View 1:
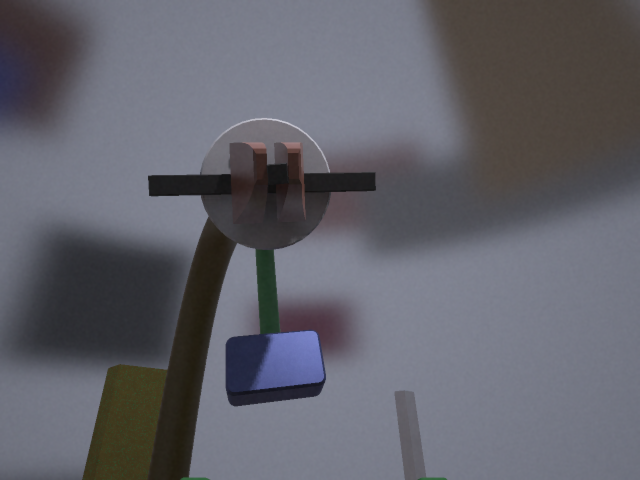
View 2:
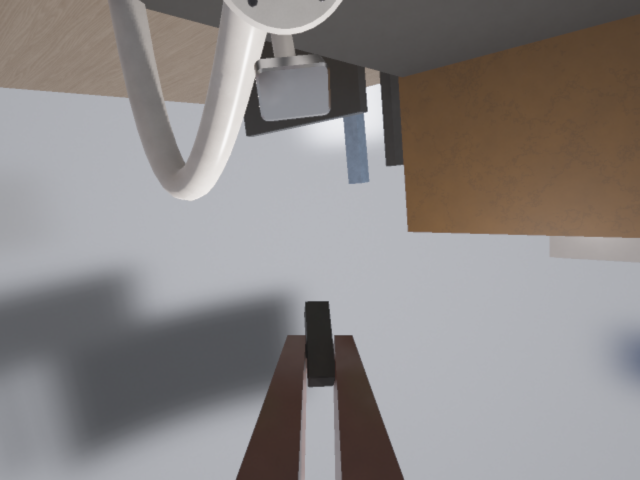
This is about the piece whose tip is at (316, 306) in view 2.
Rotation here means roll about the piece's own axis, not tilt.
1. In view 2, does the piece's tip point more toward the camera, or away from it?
Away
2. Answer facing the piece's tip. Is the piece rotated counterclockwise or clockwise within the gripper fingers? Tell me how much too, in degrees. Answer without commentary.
Counterclockwise, 5°
